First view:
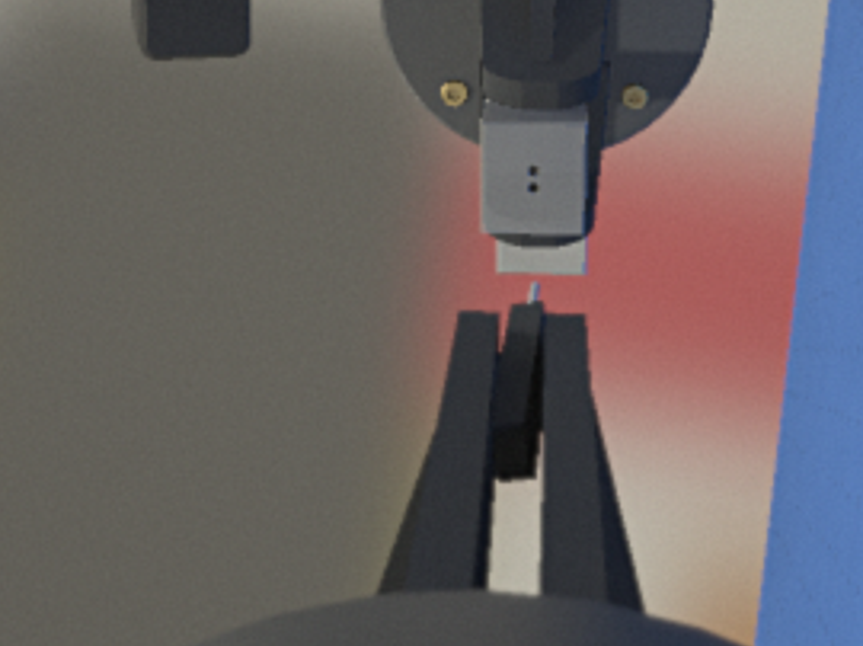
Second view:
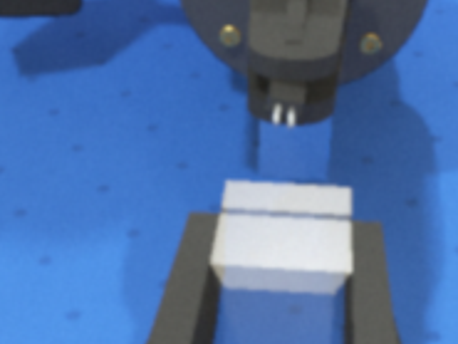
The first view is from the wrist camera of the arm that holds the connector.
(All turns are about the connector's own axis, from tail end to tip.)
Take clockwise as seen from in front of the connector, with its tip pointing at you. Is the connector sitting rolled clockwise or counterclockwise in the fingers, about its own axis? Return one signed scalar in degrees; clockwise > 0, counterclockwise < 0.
12
